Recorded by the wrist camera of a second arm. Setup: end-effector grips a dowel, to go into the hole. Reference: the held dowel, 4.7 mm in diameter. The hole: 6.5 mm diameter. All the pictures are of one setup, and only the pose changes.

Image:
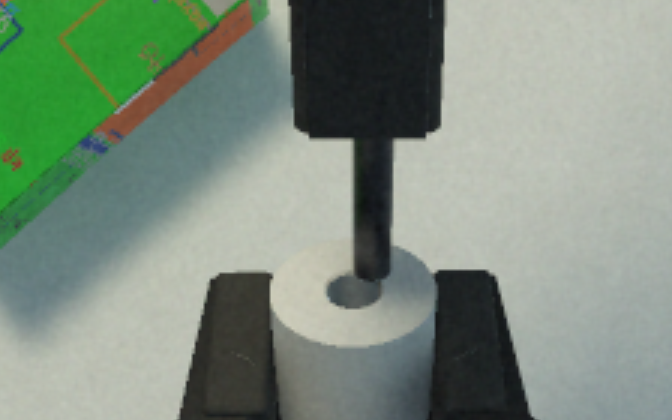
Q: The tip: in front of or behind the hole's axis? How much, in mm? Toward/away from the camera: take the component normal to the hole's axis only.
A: Behind, 2.8 mm

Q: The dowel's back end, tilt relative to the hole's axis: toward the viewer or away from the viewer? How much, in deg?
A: 0°
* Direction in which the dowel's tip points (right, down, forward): [0.00, 0.78, 0.62]

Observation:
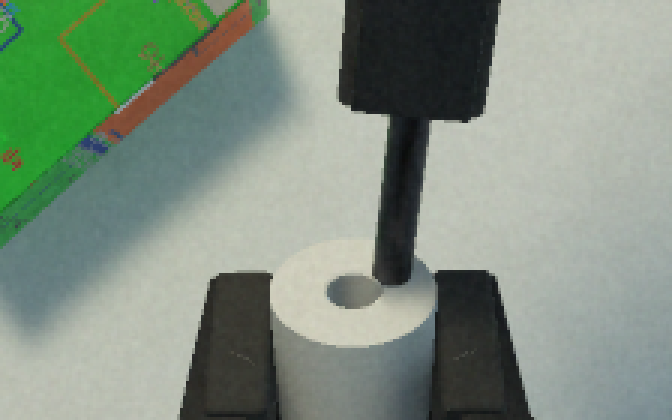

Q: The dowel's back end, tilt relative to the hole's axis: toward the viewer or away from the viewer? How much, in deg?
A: Away, 7°
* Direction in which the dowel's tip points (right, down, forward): [-0.08, 0.85, 0.53]

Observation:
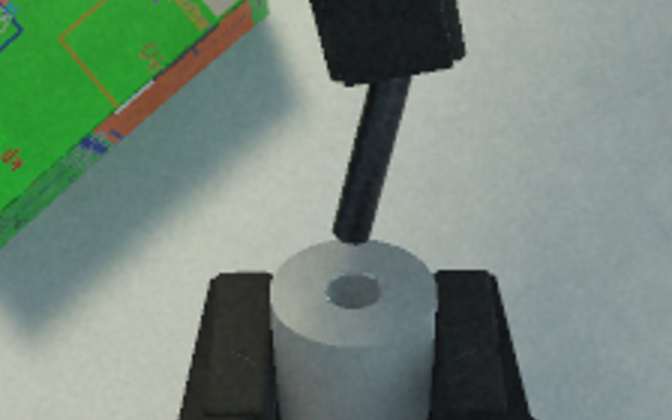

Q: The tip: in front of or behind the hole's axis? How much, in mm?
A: Behind, 4.5 mm

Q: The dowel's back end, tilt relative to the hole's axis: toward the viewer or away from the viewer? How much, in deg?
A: Away, 15°
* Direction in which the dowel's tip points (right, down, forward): [-0.23, 0.89, 0.40]

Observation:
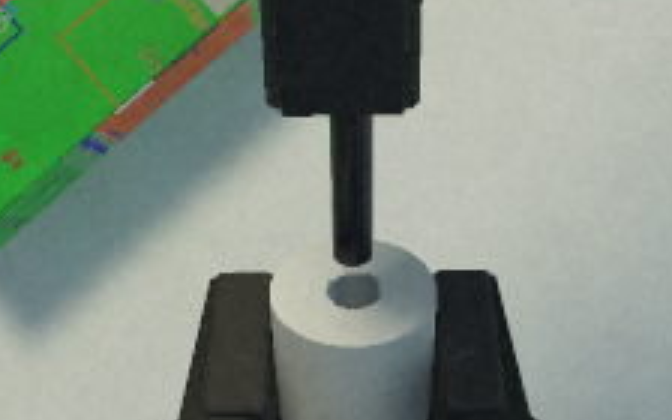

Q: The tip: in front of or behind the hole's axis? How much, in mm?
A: 0.0 mm

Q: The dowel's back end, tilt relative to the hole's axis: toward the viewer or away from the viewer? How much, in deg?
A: 0°
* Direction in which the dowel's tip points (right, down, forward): [0.01, 0.78, 0.63]
